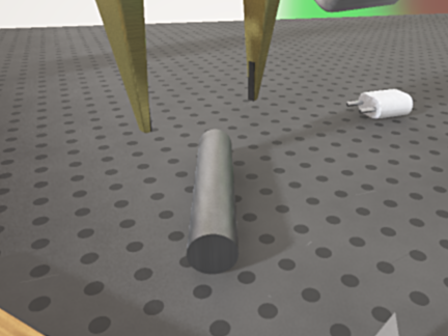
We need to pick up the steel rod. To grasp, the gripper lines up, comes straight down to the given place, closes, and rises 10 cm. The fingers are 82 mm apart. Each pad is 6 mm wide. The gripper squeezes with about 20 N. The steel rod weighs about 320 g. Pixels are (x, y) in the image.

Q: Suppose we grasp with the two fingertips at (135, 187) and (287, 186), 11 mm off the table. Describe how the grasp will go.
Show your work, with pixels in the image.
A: Way in: clear.
The fingers overlap it by 11 mm from their tips.
Width at the pads: 21 mm
Once gripped, the pads press on it about 5° from head-on.
Weight: about 320 g
Center of mass: (214, 186), 1 mm horizontally from the middle of where it's gripped
The pads can hold that.
Answer: It's held firmly, and lifts cleanly.
